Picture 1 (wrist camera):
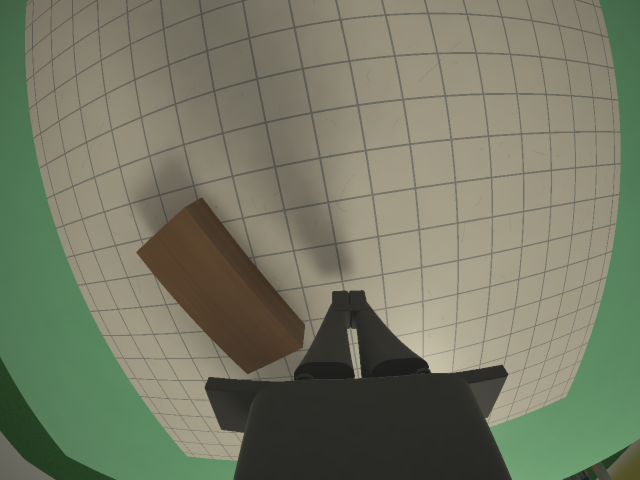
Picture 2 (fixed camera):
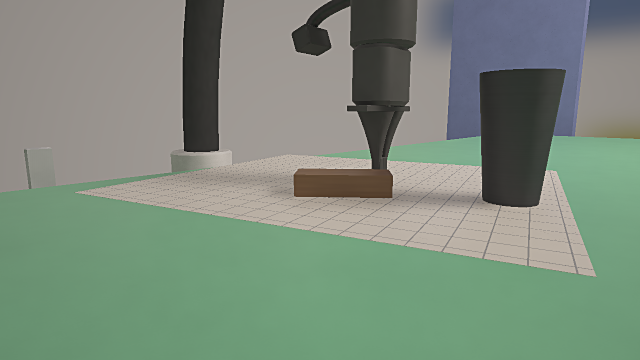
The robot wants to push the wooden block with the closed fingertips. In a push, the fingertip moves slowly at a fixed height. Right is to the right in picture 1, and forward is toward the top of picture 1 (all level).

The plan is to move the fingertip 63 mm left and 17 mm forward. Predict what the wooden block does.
It slides, and turns counterclockwise by about 15° (seen from above).
